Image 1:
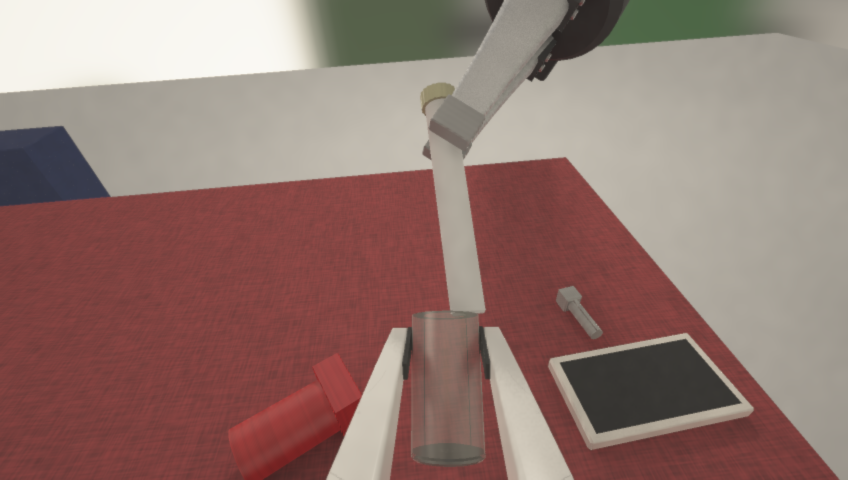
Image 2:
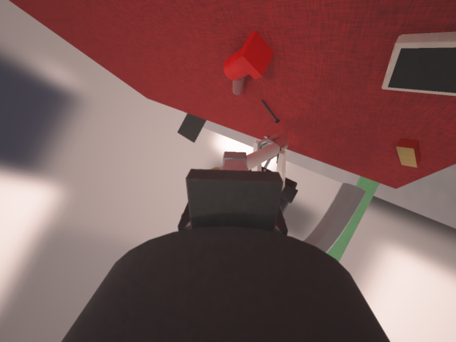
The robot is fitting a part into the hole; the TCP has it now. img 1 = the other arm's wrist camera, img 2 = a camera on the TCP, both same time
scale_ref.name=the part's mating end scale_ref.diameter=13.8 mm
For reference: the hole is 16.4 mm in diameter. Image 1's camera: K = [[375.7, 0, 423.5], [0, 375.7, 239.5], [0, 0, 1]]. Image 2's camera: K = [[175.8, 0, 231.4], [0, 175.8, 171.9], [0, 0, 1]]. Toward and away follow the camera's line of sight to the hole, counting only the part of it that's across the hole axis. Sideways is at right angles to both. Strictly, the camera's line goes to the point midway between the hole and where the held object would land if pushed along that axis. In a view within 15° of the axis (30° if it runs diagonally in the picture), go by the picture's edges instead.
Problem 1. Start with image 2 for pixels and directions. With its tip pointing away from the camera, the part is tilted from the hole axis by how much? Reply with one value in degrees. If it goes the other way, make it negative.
-7.1
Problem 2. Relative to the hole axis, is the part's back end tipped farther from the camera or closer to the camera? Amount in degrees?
Farther, 7.1 degrees
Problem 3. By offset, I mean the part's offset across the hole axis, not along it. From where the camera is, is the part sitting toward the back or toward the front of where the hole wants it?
front
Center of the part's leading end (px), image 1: [468, 314]
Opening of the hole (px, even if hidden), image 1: [445, 315]
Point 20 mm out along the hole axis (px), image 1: [443, 265]
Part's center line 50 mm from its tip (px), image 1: [452, 197]
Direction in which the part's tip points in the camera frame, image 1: [0.11, 0.96, -0.25]
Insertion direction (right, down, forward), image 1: [0.00, 0.95, -0.32]
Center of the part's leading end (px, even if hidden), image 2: [274, 148]
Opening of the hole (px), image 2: [266, 149]
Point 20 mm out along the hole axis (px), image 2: [259, 153]
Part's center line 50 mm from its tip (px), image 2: [250, 161]
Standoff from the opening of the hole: 1 mm
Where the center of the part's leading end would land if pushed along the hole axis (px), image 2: [275, 148]
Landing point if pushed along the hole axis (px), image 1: [468, 316]
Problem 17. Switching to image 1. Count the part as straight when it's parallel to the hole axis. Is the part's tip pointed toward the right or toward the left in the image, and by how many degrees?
Toward the right, 5.6°
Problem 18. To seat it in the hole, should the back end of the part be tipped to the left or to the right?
right
